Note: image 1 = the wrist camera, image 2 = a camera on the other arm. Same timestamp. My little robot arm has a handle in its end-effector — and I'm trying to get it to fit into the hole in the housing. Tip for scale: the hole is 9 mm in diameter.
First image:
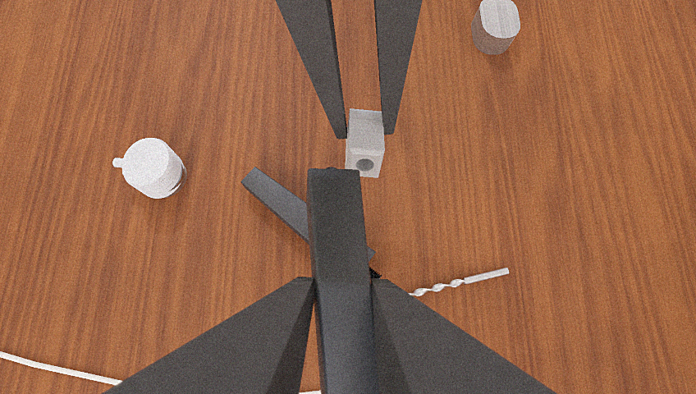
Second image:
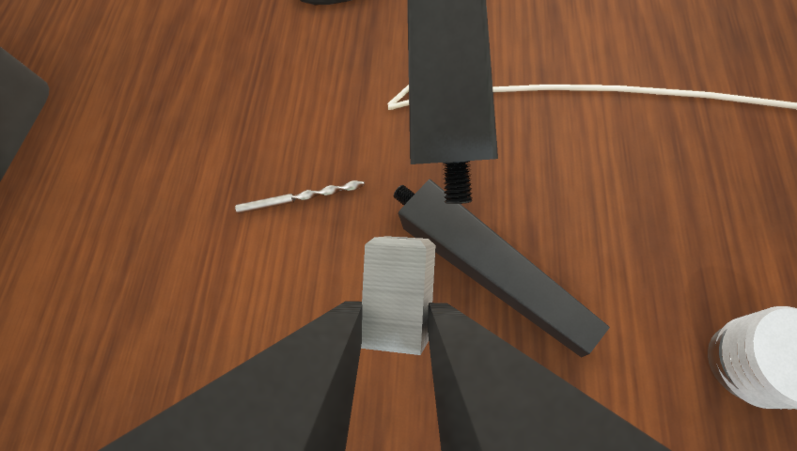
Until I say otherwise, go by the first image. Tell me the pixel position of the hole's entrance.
(364, 165)

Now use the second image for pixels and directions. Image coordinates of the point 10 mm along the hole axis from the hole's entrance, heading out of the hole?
(403, 204)

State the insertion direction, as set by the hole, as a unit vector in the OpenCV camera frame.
[-0.05, 1.00, 0.01]

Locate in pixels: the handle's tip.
(458, 202)

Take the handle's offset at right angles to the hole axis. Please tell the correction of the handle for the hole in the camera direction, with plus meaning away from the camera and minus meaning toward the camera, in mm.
+7 mm

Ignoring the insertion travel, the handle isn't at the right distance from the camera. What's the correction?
Move it farther from the camera.

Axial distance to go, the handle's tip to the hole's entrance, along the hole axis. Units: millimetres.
11 mm

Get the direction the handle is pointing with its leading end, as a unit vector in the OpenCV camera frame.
[0.07, 0.98, 0.17]

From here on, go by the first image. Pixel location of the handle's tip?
(330, 173)

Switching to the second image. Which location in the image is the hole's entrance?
(401, 238)

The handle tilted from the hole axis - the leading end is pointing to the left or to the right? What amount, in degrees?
Right, 6°

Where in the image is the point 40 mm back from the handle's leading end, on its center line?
(451, 50)

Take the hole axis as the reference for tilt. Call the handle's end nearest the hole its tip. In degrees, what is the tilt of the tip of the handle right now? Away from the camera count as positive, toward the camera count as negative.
+10°

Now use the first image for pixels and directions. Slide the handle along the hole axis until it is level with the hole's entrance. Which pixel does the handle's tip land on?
(331, 156)

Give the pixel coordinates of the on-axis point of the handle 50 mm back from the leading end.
(338, 256)

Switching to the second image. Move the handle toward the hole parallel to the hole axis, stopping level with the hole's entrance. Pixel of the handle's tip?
(456, 241)

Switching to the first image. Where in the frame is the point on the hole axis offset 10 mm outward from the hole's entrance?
(365, 180)
